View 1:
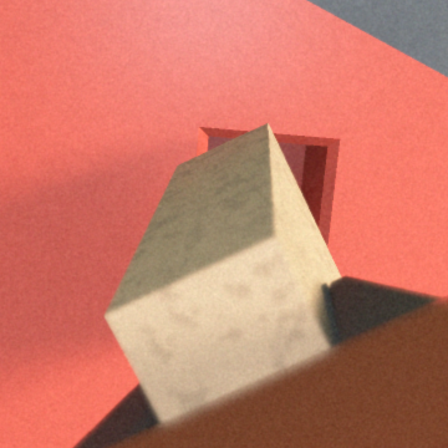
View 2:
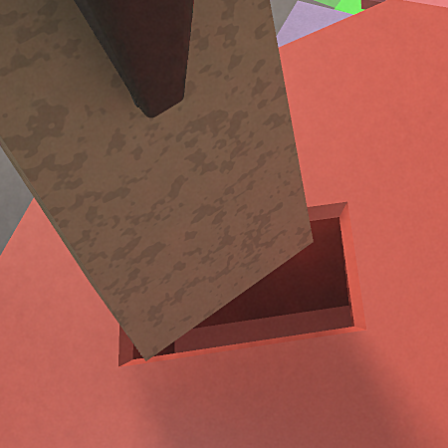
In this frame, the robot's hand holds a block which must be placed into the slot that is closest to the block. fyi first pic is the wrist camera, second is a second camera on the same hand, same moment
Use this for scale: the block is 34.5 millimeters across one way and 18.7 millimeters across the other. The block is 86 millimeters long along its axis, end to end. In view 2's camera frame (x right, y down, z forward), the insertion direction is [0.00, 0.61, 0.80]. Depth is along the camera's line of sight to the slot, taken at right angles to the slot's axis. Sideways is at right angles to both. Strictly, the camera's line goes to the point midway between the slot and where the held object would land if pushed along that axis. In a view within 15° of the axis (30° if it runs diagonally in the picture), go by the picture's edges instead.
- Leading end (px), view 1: x=262, y=225
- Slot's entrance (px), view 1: x=259, y=240
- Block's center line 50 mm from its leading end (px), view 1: x=263, y=310
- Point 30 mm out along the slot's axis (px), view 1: x=268, y=287
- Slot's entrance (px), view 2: x=239, y=279
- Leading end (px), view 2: x=203, y=261
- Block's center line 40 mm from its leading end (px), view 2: x=150, y=133
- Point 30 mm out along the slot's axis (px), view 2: x=212, y=187
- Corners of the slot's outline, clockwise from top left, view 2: x=132, y=239, x=338, y=211, x=354, y=321, x=130, y=354
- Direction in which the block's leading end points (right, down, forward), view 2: [0.00, 0.56, 0.83]
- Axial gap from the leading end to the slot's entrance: 8.6 mm
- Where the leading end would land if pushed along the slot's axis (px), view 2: x=211, y=285
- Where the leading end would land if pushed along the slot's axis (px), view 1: x=259, y=214

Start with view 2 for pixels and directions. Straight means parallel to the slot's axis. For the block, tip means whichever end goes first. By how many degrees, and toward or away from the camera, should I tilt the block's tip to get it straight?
3 degrees, toward the camera.

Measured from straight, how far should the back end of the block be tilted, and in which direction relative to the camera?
3°, away from the camera

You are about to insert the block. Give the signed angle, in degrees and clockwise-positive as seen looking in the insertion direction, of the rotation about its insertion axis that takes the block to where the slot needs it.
+31°

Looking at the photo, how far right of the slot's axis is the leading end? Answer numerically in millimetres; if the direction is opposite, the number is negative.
-5.2

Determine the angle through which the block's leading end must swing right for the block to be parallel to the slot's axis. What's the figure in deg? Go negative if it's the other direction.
-1
